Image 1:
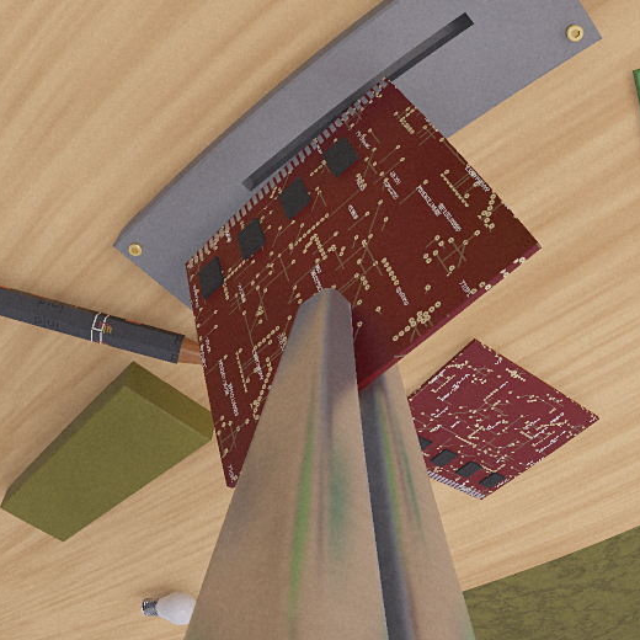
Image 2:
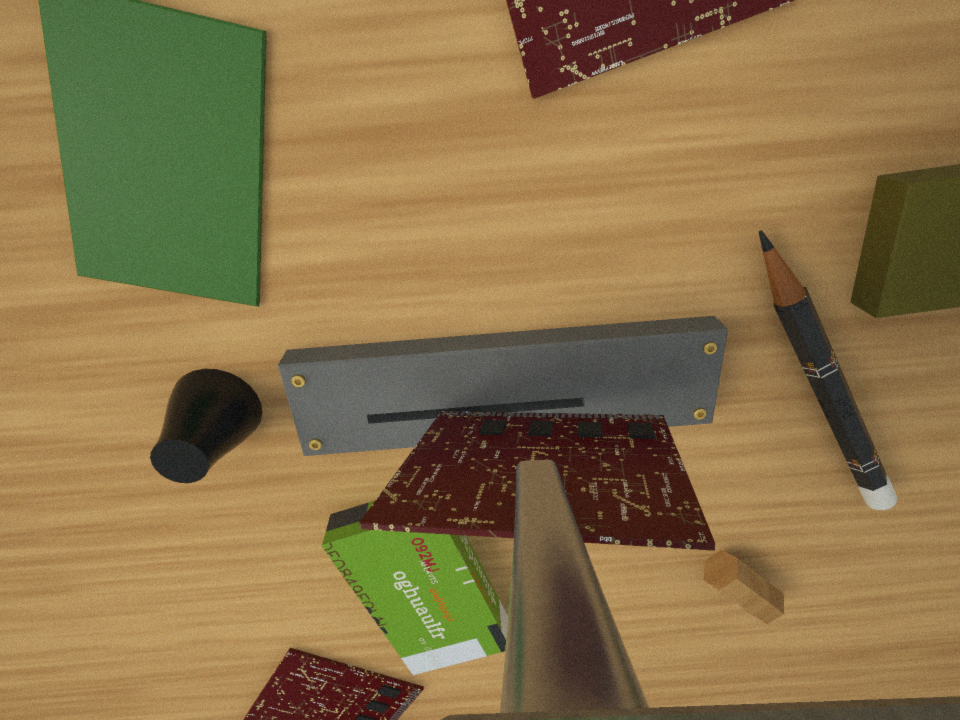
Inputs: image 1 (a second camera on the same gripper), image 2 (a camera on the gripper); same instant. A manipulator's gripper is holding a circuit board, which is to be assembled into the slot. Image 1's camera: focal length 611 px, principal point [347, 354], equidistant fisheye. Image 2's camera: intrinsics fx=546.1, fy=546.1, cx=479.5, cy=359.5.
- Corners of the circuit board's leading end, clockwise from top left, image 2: [445, 410], [658, 414], [658, 419], [445, 415]
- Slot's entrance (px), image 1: [349, 104]
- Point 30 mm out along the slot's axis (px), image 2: [479, 470]
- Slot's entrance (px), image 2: [476, 410]
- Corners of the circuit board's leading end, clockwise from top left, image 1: [188, 260], [380, 79], [384, 84], [193, 262]
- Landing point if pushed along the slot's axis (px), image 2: [544, 402]
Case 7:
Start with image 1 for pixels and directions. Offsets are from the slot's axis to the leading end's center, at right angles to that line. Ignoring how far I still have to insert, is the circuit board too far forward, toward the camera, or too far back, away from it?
It's too far back.
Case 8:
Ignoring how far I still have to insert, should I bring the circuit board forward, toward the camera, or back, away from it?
I should bring it forward.
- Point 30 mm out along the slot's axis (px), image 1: [345, 155]
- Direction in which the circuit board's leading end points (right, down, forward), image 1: [-0.29, -0.70, 0.65]
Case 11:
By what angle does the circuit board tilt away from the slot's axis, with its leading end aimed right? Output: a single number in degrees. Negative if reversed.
-19
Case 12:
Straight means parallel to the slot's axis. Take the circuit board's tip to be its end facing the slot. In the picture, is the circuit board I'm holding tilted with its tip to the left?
Yes
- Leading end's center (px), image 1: [280, 173]
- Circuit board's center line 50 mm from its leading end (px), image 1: [337, 304]
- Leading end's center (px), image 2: [548, 415]
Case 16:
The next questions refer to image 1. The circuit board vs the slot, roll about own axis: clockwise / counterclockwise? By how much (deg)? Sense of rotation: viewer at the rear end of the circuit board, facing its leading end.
0 deg
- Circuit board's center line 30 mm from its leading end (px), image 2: [541, 454]
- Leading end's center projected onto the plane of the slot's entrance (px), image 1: [284, 161]
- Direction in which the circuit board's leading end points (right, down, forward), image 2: [0.18, -0.25, 0.95]
